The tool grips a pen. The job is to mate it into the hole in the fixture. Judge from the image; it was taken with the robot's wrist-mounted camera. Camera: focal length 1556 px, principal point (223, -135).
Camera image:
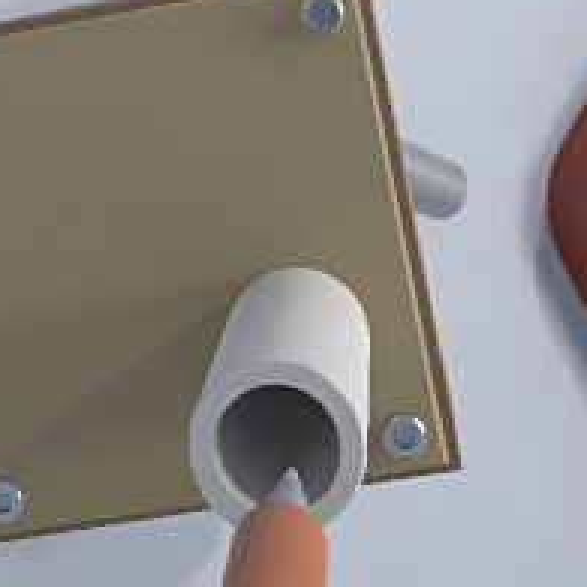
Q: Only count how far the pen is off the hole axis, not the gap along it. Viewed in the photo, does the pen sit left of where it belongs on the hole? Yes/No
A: No

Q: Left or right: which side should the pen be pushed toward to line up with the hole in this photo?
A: left

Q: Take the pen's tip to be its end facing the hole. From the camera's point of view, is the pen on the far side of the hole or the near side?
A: The far side

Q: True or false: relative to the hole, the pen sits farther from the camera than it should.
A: True
